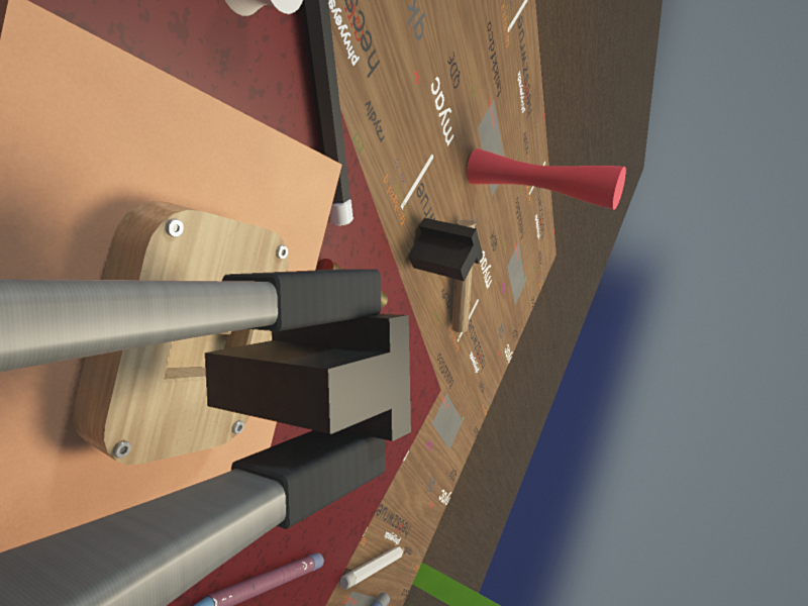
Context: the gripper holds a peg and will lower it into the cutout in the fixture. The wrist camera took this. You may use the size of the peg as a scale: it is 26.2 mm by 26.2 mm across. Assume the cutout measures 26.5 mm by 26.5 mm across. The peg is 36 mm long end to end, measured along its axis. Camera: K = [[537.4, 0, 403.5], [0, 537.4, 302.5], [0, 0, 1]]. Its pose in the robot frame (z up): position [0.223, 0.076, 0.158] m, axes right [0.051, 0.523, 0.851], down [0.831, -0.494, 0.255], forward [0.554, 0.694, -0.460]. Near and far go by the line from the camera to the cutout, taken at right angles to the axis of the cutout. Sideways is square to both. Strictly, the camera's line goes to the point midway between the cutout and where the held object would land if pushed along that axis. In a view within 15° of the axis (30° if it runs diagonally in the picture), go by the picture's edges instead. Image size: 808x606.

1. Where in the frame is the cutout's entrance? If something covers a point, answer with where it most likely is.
(211, 356)
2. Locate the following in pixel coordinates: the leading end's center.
(253, 368)
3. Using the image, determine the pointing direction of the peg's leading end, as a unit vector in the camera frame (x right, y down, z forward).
[-0.83, -0.03, 0.56]
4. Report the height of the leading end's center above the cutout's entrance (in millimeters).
24 mm
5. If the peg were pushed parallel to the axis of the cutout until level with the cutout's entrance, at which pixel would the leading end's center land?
(185, 339)
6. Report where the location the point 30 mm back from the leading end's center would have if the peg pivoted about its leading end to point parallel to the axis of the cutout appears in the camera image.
(355, 412)
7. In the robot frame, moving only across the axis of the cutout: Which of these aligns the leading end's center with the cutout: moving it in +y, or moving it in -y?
+y
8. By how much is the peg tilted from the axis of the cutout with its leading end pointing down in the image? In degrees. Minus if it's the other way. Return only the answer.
+10
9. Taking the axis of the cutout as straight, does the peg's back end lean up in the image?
Yes
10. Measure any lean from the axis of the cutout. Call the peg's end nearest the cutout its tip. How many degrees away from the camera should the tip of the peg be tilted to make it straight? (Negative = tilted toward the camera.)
-10°
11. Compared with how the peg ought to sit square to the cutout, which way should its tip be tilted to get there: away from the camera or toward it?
Toward it
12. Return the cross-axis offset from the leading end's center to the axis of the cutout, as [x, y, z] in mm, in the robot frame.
[9.6, 5.6, 0.0]
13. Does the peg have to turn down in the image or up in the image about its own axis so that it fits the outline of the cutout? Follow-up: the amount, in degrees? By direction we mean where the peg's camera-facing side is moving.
Up, 9°
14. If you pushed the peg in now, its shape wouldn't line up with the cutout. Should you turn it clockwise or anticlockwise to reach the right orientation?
Turn it clockwise.
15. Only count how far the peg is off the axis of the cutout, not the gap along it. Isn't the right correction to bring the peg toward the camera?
No
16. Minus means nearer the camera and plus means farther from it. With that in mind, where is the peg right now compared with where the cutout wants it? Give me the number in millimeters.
-11 mm
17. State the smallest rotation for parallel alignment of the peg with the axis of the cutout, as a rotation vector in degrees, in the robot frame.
[2, 14, 0]
